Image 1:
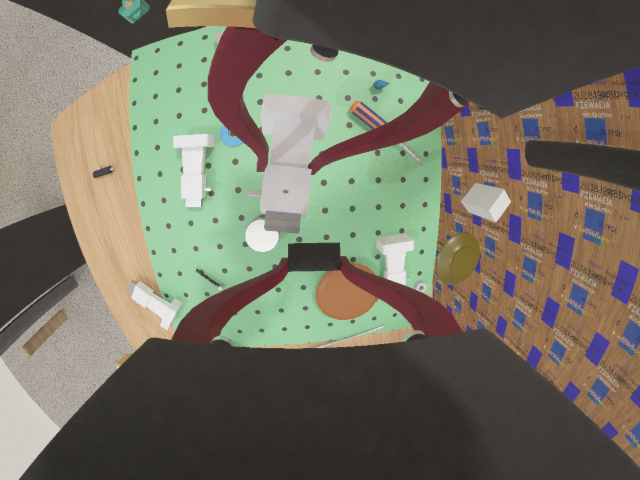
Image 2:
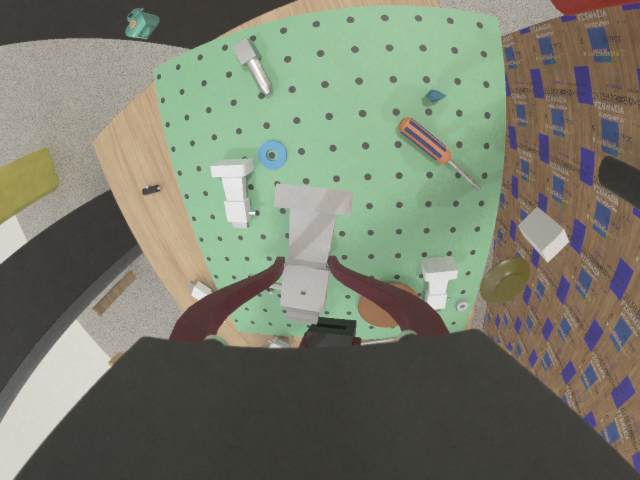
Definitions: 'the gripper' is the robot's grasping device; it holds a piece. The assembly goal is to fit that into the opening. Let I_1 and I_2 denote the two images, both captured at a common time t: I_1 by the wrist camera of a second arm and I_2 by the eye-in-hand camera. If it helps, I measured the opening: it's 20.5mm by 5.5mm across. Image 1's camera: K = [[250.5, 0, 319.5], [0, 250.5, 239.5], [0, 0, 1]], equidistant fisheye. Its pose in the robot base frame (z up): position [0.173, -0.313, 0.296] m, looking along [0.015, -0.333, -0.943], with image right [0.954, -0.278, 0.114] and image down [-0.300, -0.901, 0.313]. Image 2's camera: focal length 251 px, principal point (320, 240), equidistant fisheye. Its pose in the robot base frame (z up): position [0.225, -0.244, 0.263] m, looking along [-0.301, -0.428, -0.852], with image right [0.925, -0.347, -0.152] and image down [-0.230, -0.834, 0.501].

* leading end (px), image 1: (281, 231)
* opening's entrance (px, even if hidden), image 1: (312, 244)
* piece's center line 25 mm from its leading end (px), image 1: (286, 189)
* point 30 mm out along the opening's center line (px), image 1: (311, 196)
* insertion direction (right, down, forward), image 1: [0.03, 0.99, -0.11]
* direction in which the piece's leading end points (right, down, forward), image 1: [-0.07, 0.99, -0.12]
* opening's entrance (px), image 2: (331, 326)
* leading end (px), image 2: (302, 320)
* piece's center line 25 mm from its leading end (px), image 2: (305, 283)
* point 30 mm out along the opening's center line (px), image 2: (332, 284)
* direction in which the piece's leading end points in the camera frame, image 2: [-0.12, 0.99, 0.11]
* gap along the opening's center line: 0.7 cm
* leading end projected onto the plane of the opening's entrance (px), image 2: (302, 329)
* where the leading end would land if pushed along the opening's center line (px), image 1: (281, 243)
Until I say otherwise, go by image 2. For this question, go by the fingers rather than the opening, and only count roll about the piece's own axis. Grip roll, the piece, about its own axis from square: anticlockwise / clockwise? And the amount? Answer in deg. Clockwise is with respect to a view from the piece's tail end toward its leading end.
10 degrees clockwise
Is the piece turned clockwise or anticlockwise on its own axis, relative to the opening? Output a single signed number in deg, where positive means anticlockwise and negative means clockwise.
+7
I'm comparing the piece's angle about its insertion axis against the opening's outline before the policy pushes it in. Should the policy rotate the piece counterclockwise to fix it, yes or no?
No.
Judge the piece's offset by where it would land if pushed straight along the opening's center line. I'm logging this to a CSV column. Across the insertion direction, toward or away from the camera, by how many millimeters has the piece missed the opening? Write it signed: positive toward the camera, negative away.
6
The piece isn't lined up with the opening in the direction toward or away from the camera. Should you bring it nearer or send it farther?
Farther
